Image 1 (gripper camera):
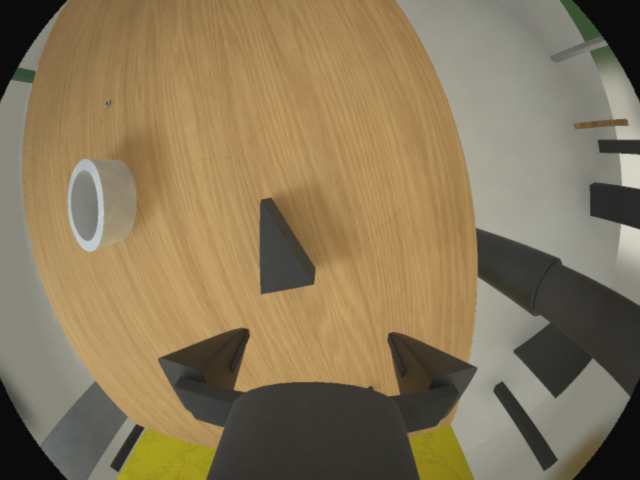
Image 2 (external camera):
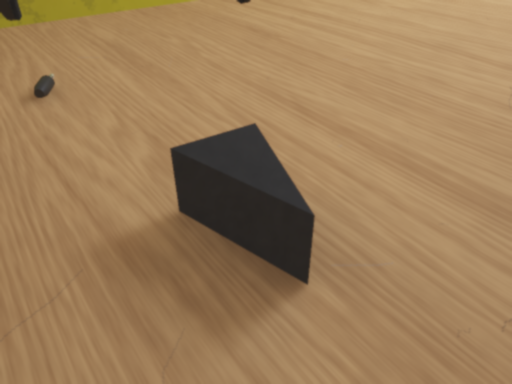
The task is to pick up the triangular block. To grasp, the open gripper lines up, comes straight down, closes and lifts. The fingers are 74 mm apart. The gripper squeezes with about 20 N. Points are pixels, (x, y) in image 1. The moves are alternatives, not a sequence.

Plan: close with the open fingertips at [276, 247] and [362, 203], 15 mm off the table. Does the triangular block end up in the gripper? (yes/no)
no

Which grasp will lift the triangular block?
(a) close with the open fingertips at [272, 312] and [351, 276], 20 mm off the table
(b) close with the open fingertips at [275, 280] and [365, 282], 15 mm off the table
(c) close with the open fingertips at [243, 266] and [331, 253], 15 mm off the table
(c)
